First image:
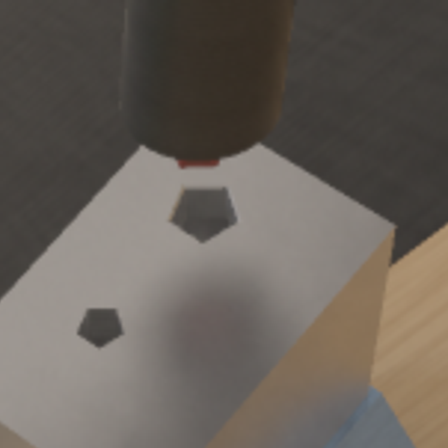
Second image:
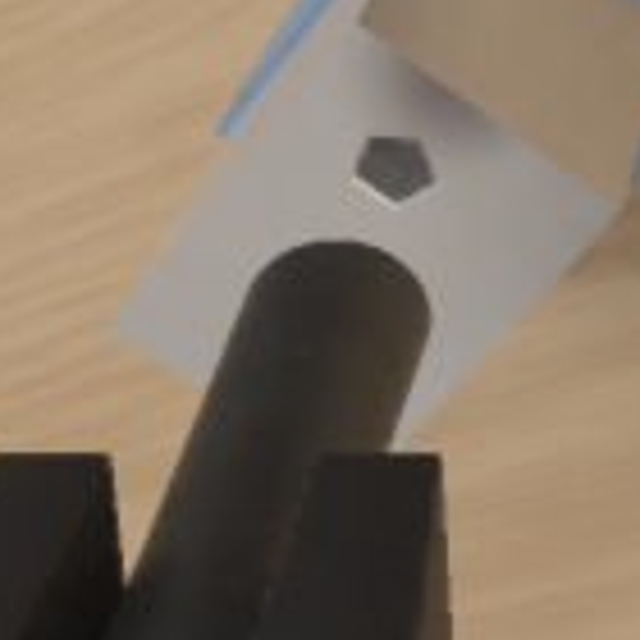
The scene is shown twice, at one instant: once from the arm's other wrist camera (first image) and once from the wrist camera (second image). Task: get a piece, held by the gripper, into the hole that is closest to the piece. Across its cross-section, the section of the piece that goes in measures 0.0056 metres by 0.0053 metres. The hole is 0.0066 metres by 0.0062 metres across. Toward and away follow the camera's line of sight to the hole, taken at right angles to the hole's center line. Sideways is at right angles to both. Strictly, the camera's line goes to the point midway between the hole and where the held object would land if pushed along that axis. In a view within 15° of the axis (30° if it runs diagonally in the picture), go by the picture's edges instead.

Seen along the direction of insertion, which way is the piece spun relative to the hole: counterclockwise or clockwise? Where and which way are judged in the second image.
It's spun clockwise.
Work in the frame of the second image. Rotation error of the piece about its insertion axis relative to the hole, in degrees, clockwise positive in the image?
+28
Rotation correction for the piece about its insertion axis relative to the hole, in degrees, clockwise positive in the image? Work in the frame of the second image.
-28
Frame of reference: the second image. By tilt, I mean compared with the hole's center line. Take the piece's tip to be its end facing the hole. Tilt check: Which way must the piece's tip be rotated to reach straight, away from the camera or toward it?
The tip must be rotated 9° toward the camera.
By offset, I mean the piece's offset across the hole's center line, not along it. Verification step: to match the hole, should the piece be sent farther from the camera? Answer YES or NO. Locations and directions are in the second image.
NO
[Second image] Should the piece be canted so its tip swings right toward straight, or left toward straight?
Right
